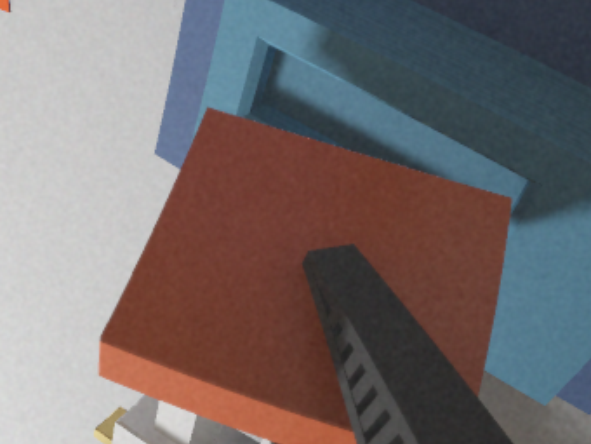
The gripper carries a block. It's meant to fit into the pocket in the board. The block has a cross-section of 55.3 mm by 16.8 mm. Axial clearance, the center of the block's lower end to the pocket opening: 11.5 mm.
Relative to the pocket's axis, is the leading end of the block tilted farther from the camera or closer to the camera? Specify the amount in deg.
Closer, 10 degrees

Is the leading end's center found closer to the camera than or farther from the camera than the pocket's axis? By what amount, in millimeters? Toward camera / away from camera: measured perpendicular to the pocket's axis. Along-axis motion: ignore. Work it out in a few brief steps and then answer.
Leading end at (350, 180), pocket at (378, 152)
Gap along the axis ≈ 11.5 mm
Pushed straight in, it lands at (374, 144)
Its miss has a component of 4.2 px closer to the camera
Scale that way ≈ 4.26 px/mm
Offset = 4.2 / 4.26 = 1.0 mm
=> Closer, 1.0 mm

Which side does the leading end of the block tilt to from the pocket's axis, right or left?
Left

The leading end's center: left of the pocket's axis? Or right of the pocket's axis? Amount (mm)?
Left, 1.5 mm

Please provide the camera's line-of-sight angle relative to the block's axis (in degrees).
55 degrees

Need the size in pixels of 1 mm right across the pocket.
5.2
